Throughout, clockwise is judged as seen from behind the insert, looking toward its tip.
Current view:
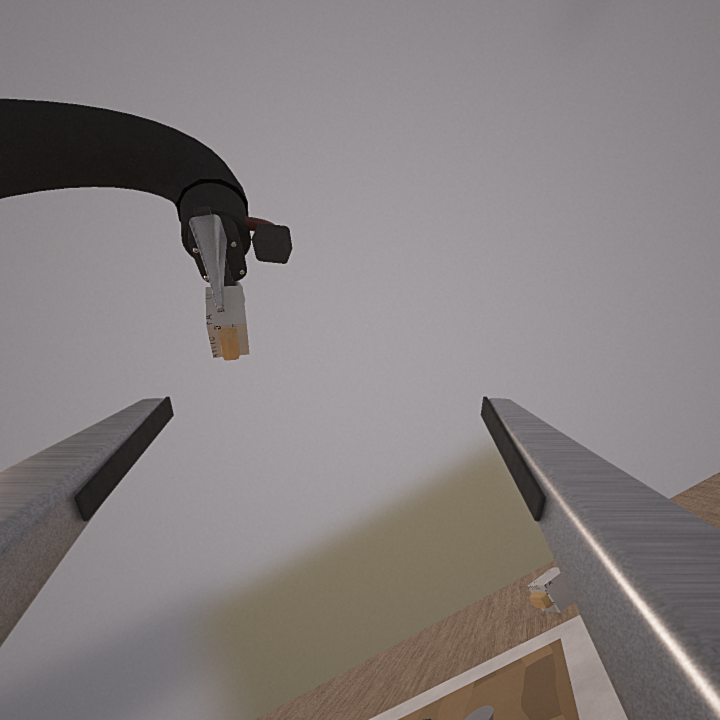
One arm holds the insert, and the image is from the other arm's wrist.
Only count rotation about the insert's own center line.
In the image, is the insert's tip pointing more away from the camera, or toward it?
Toward
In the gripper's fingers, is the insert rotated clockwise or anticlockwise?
Anticlockwise
